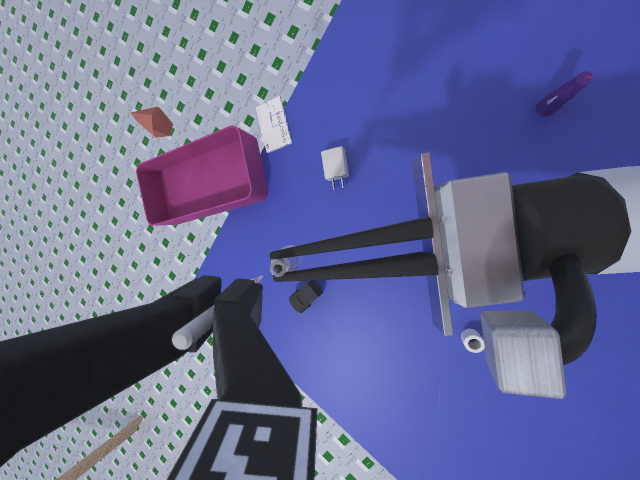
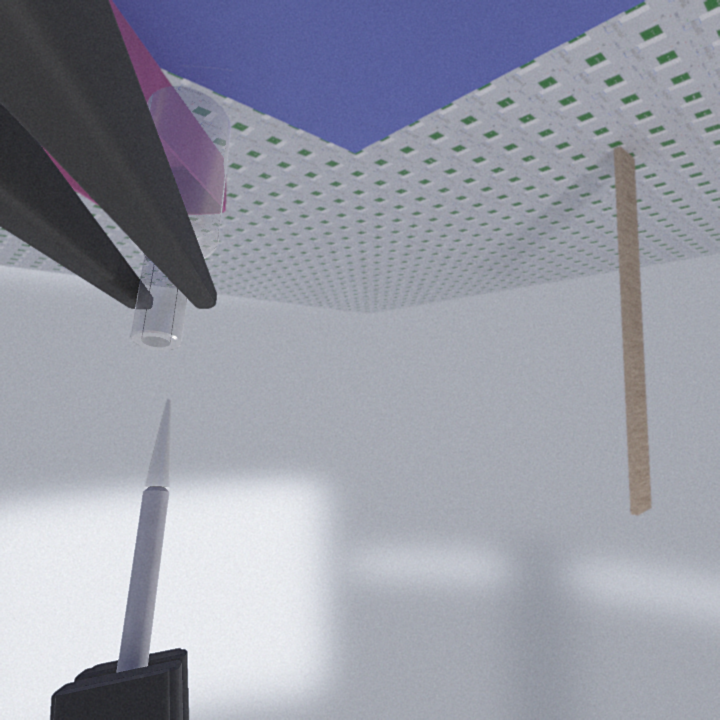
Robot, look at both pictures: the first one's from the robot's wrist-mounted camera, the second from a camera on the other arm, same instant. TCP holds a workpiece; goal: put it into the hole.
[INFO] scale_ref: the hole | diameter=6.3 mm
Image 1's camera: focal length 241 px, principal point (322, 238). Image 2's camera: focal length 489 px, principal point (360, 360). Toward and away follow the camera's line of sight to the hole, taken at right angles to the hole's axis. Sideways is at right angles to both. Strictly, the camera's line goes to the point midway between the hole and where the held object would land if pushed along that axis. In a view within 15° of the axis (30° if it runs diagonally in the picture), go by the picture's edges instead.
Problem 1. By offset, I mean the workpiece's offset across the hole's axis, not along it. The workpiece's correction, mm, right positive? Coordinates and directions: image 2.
-5 mm
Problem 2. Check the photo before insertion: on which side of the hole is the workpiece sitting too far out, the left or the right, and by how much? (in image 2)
The right, 5 mm
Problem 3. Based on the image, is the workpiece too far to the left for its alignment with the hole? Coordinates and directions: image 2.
No
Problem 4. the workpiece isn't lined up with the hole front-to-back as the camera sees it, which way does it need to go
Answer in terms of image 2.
forward, toward the camera
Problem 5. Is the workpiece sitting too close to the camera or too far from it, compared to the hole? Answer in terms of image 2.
Too far
